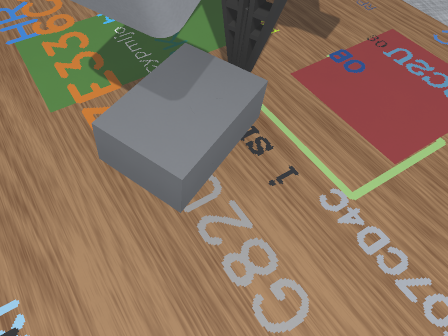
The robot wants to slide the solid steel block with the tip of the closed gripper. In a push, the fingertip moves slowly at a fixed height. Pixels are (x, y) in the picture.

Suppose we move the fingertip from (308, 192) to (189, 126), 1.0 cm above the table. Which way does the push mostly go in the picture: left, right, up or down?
left

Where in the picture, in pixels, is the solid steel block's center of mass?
(183, 119)

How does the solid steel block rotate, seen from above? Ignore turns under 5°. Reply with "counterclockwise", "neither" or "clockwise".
neither
